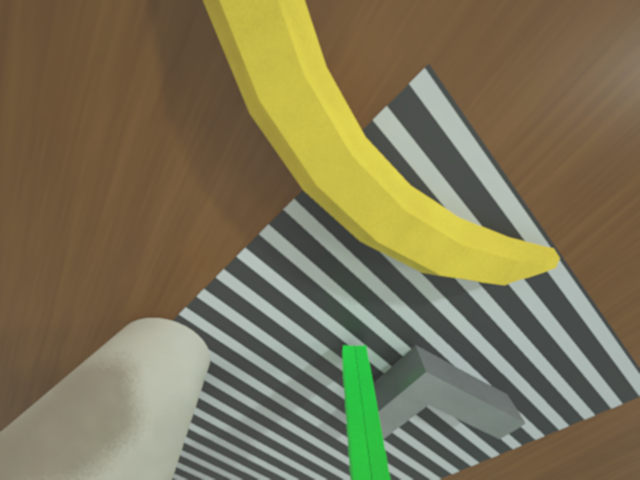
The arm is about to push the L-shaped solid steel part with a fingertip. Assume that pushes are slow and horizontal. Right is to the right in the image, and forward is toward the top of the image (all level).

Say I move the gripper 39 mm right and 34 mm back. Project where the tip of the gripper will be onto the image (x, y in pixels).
(417, 398)

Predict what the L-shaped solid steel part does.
It slides, and turns counterclockwise by about 20° (seen from above).

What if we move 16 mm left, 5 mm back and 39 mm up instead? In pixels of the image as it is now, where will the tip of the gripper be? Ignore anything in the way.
(323, 442)
